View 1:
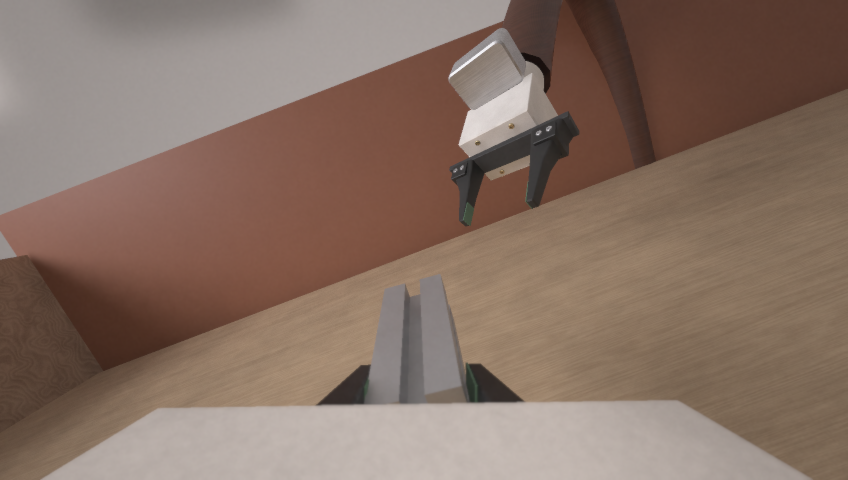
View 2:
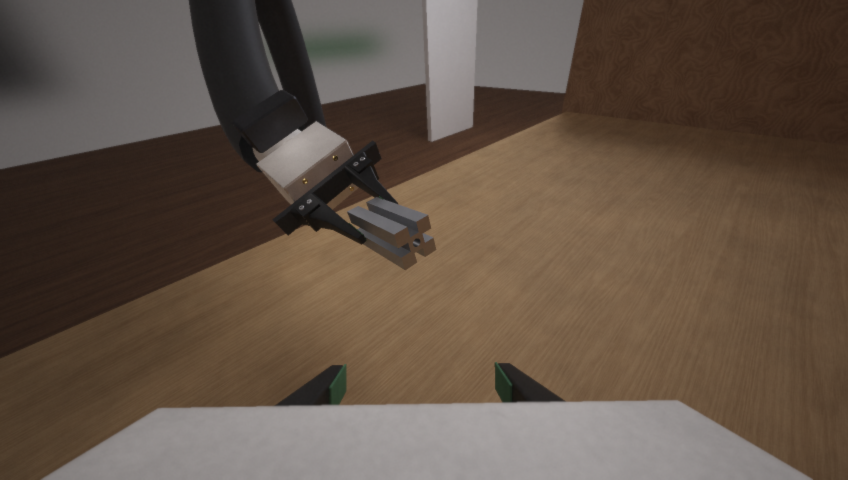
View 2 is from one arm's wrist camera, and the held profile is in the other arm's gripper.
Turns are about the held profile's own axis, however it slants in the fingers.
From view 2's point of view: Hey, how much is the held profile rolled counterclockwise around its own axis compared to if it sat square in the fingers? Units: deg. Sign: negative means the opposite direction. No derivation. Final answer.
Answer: -16
